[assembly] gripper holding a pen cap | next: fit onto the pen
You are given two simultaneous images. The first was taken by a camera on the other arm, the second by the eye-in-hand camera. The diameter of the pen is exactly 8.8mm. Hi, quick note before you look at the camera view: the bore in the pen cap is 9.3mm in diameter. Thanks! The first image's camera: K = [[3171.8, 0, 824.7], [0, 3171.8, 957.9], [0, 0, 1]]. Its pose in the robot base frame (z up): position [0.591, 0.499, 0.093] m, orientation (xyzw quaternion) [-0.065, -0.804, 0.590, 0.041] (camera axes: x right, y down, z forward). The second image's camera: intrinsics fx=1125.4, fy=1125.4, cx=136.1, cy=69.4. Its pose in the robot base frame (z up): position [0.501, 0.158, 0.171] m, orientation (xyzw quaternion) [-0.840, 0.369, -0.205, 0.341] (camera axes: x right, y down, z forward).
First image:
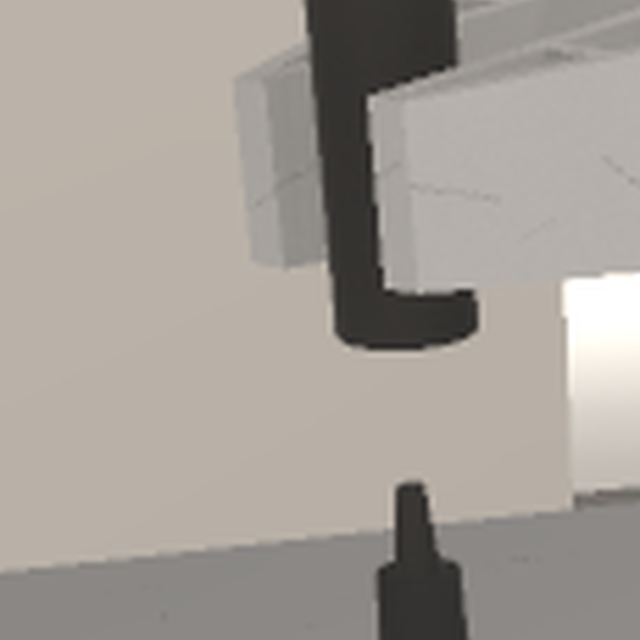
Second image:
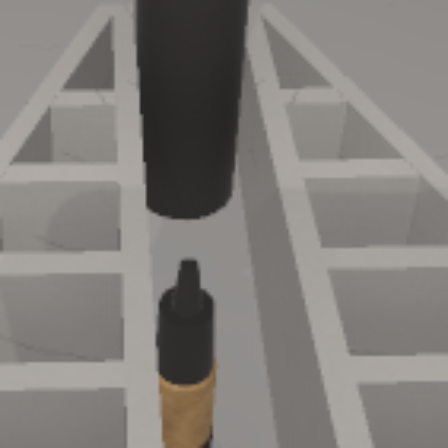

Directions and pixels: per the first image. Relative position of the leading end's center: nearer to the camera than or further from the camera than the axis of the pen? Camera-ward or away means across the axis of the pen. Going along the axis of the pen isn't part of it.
nearer
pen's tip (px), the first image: [410, 485]
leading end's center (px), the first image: [407, 333]
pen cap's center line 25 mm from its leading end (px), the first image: [383, 49]
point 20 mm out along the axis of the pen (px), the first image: [392, 270]
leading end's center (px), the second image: [182, 186]
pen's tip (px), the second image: [189, 265]
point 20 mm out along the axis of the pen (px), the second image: [195, 154]
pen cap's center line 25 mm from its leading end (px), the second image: [190, 27]
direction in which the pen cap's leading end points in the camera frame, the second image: [-0.01, 0.80, 0.60]
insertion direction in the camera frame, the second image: [-0.01, 0.80, 0.60]
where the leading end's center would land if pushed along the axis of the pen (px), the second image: [178, 264]
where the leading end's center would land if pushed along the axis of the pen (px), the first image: [420, 488]
